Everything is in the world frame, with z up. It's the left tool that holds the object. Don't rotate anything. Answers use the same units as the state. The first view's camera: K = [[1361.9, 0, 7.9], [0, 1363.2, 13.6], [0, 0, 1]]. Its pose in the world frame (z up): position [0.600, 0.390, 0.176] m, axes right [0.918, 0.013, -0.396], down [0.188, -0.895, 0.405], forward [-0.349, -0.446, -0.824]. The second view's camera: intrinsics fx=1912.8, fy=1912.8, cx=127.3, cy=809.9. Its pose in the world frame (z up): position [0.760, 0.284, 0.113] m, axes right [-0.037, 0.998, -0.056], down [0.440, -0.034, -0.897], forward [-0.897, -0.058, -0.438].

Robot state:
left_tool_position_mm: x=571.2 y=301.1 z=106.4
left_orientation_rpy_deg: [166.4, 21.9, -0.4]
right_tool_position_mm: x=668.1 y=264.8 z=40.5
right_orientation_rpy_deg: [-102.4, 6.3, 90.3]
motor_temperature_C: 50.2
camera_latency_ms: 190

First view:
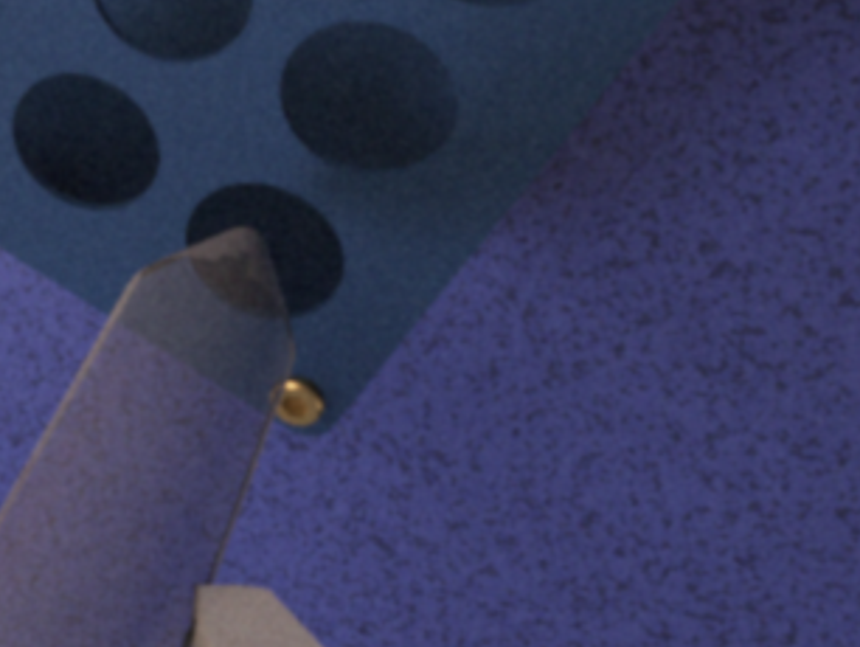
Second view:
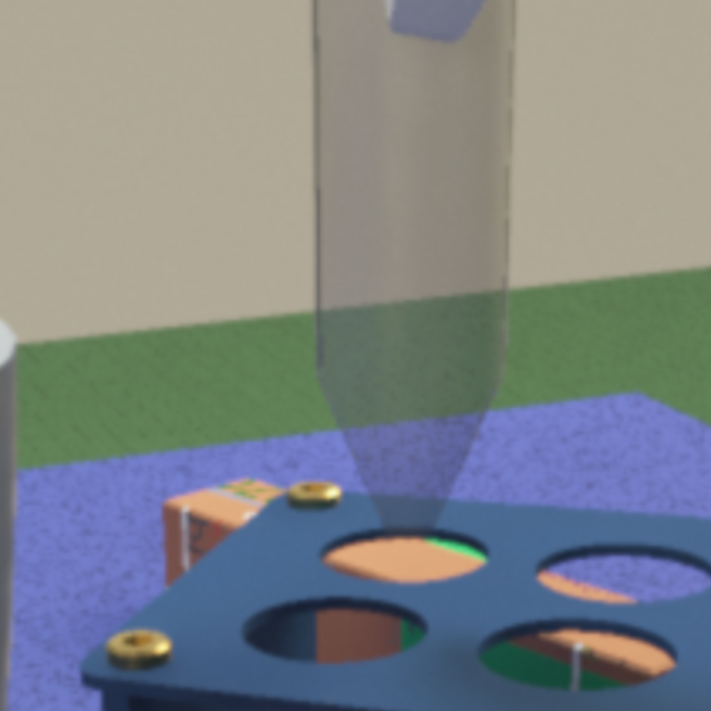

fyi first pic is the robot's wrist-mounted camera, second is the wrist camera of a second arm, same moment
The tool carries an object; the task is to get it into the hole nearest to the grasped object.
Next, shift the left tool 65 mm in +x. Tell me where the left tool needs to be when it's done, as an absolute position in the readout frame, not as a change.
x=636.2 y=301.1 z=106.4
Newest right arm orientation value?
[-102.4, 6.3, 90.3]
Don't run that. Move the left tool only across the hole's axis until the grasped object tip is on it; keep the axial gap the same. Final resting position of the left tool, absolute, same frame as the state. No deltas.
x=571.4 y=293.6 z=106.4
